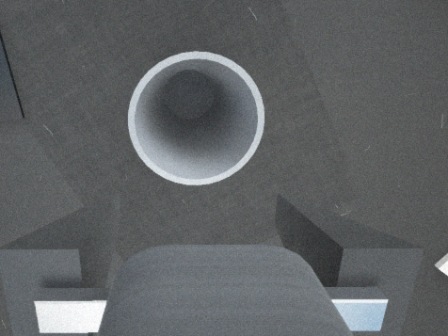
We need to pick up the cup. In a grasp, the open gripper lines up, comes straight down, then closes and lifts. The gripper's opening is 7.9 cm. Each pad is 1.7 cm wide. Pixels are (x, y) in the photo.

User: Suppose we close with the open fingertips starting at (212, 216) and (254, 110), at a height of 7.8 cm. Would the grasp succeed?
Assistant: No.
